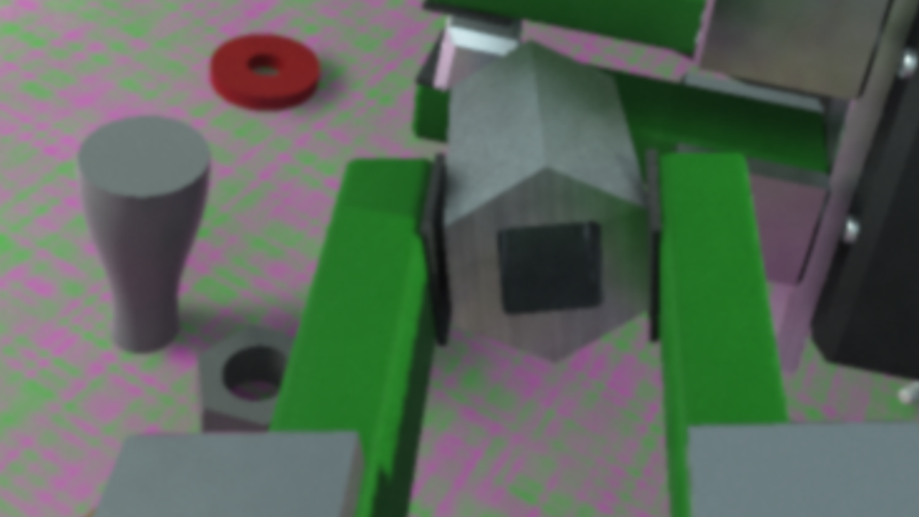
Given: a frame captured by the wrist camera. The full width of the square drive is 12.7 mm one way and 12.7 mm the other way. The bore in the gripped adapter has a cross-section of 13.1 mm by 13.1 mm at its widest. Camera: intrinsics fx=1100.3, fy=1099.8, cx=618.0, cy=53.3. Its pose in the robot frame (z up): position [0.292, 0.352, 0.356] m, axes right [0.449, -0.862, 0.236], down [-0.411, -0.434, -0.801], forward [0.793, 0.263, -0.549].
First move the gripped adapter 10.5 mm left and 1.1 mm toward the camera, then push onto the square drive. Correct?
No. Swing the gripped adapter's tail end 4° left and 8° away from the camera, pivoting on its leading end. Turn it 16° clockwise, as seen from its tail end. Then make that move, and guide it straight on.
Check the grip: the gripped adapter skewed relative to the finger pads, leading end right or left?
left
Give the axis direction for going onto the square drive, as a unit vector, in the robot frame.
[0.88, 0.48, -0.07]
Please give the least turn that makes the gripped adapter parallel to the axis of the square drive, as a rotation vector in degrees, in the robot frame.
[4, -7, -3]
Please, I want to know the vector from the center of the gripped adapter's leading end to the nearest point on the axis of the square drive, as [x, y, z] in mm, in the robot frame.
[-5.0, 9.3, 0.1]
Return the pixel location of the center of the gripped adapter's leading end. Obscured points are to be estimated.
(534, 123)
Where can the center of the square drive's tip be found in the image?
(475, 71)
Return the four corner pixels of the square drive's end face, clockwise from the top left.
(451, 38), (513, 52), (499, 103), (439, 90)
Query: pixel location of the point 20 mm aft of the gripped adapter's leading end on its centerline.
(541, 185)
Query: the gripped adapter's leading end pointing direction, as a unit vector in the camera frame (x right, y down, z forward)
[-0.12, -0.39, 0.91]
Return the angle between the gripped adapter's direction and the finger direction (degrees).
13
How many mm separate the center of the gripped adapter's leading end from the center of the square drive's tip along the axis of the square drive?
12.1 mm
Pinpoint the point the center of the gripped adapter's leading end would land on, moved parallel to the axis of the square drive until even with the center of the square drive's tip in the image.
(537, 83)
